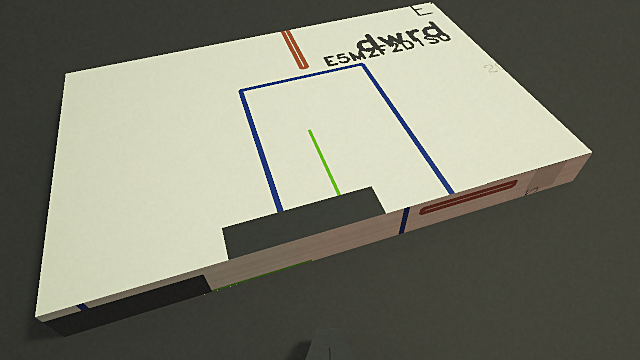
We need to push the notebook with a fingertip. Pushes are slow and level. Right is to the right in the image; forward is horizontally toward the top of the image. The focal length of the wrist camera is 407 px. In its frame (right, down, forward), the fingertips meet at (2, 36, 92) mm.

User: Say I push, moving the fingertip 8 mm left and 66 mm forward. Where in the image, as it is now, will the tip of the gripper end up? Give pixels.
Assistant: (303, 135)

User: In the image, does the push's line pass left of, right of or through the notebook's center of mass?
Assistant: Through it

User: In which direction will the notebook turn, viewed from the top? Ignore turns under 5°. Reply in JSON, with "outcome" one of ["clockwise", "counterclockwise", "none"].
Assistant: {"outcome": "none"}

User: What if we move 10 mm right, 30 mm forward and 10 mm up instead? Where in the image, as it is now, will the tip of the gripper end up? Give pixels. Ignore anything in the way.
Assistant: (367, 204)

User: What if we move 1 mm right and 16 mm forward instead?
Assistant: (333, 275)

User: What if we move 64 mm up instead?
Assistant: (325, 131)

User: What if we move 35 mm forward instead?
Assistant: (327, 213)
